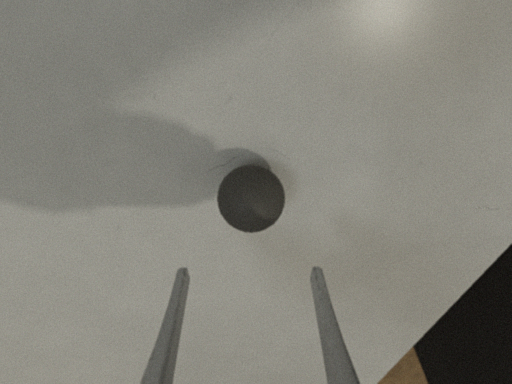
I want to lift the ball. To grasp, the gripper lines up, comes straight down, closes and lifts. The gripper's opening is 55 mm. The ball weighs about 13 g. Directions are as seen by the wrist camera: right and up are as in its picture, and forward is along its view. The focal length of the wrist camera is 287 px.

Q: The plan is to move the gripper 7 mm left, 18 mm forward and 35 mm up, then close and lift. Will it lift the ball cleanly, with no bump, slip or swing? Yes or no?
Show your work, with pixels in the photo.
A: Open fingertips: [182, 194] and [289, 194]
Their height above the table: 16 mm
Way in: clear.
The fingers overlap it by 19 mm from their tips.
Width at the pads: 34 mm
Once gripped, the pads press on it head-on.
Weight: about 13 g
Center of mass: [251, 198], 2 mm horizontally from the middle of where it's gripped
The pads can hold that.
Answer: Yes
